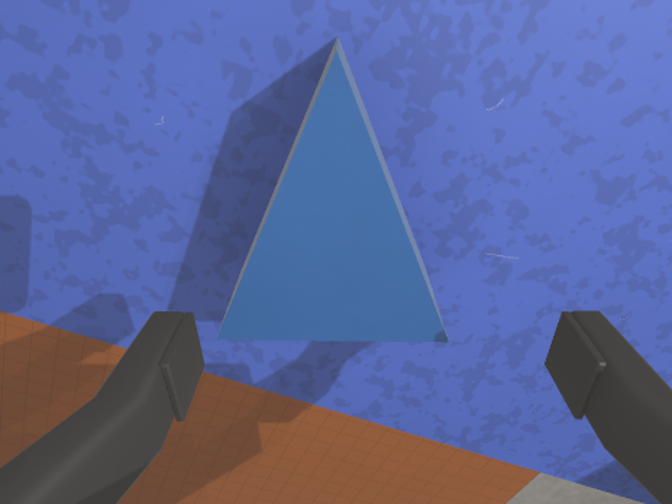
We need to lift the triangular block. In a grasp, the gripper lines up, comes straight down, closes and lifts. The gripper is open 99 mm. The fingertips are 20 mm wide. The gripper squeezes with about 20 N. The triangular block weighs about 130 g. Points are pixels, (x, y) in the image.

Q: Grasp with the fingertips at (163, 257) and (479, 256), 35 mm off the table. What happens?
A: It's held firmly, and lifts cleanly.
